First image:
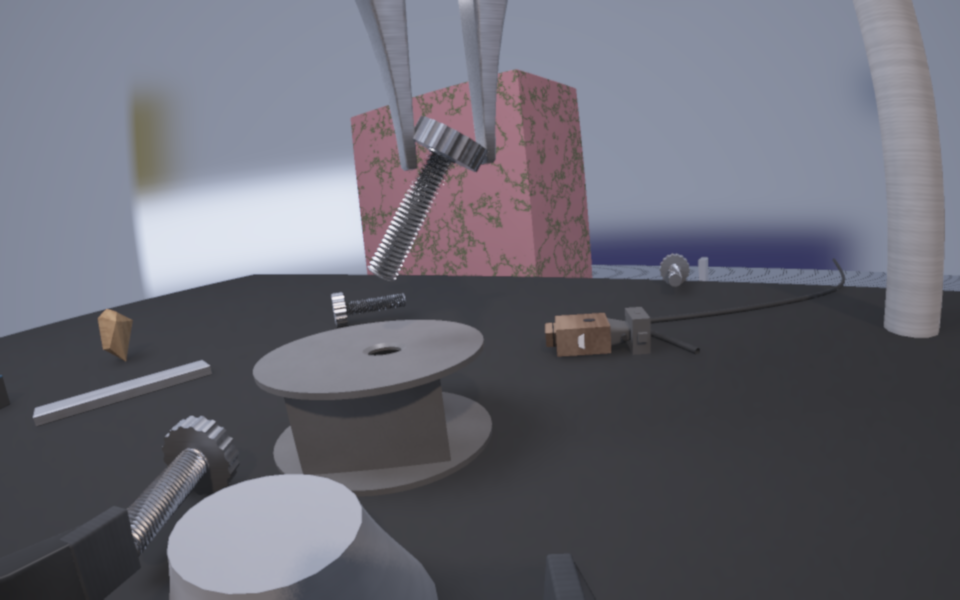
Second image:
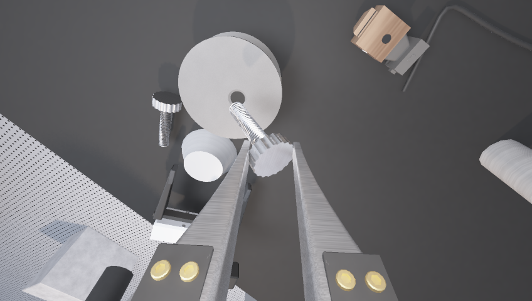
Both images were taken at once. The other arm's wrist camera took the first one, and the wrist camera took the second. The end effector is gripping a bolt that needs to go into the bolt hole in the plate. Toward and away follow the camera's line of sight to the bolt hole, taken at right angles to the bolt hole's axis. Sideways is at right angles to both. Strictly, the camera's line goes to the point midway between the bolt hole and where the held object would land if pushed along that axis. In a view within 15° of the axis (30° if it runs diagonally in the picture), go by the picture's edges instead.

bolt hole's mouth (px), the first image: (384, 348)
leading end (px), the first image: (381, 274)
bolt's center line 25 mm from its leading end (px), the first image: (410, 216)
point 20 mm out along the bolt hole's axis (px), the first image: (377, 298)
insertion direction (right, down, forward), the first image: [0.10, 0.98, 0.20]
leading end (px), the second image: (235, 108)
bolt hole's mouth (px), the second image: (237, 98)
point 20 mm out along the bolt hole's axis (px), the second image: (233, 107)
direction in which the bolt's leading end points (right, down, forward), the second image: [-0.48, -0.65, 0.59]
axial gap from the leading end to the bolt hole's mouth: 0.028 m
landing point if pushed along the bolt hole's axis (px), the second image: (241, 95)
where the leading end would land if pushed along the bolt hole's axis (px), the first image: (390, 345)
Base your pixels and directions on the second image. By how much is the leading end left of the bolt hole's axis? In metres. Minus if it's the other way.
-0.002
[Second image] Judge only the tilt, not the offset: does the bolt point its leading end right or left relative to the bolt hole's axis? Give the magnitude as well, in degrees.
34° left
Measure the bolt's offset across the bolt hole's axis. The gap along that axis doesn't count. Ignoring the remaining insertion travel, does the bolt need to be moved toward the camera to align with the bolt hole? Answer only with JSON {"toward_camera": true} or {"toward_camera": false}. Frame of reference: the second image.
{"toward_camera": false}
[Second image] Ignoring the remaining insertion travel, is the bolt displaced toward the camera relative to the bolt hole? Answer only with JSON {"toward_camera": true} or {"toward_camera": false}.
{"toward_camera": true}
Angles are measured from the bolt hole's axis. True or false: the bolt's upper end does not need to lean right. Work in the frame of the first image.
true
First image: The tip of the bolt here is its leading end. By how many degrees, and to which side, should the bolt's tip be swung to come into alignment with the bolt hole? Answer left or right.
33 degrees, right
